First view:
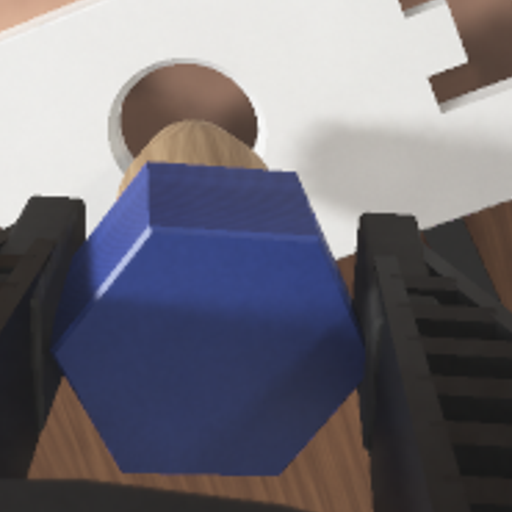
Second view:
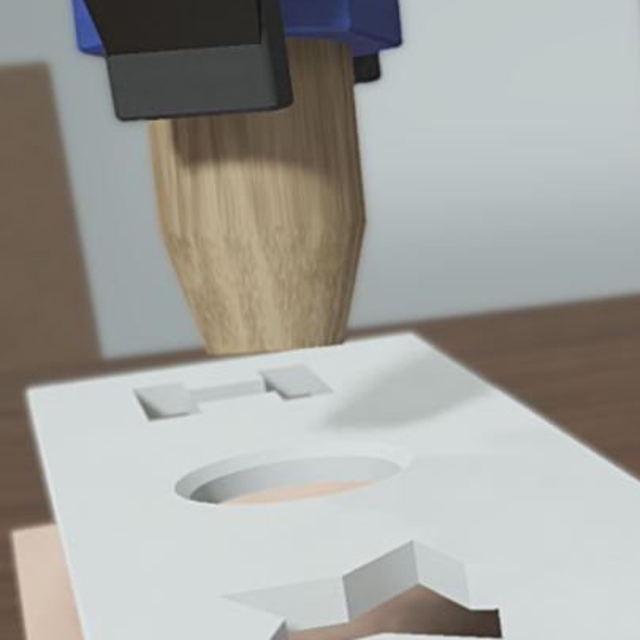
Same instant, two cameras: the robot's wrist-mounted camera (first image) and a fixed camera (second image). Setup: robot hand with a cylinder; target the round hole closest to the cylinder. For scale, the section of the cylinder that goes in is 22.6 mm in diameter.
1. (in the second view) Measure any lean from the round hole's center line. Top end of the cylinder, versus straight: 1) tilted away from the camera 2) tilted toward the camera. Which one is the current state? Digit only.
1
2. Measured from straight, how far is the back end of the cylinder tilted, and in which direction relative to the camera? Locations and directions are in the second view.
8.3°, away from the camera
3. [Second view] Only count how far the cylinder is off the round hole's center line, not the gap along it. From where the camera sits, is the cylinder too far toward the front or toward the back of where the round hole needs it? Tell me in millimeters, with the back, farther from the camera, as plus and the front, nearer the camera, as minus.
+2.2 mm
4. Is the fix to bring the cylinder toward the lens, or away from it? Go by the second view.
Toward the lens, 2.2 mm.
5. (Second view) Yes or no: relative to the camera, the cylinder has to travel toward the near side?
Yes
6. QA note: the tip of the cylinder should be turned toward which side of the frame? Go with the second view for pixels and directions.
Right
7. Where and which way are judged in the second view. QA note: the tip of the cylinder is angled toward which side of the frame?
Left
